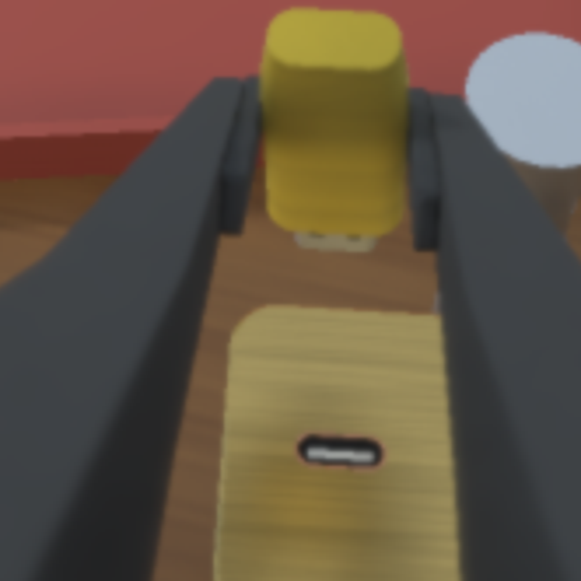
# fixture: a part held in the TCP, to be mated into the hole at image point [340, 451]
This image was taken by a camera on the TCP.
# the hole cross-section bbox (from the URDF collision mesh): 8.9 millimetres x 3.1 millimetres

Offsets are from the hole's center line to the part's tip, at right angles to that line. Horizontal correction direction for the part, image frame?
right

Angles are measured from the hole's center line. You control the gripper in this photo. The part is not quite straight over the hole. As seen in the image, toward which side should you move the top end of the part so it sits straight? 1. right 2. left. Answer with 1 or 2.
1

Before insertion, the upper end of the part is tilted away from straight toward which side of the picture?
Left

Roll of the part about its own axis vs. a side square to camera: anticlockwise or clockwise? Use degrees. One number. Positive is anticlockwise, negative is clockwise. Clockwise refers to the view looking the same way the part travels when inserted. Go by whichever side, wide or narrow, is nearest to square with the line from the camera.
-3.5

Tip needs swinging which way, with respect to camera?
Toward the camera.

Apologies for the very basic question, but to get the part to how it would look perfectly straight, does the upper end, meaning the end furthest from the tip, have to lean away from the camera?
Yes

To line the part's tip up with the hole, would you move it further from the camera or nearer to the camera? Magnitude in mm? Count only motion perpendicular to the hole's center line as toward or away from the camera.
Nearer, 13.3 mm

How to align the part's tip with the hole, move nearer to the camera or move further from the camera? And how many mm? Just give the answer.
Nearer, 13.3 mm
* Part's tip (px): [335, 240]
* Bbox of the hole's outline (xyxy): [297, 434, 383, 467]
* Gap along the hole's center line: 17.2 mm
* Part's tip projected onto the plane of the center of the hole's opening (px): [328, 329]
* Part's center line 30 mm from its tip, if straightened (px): [350, 57]
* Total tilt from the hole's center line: 4.9 degrees
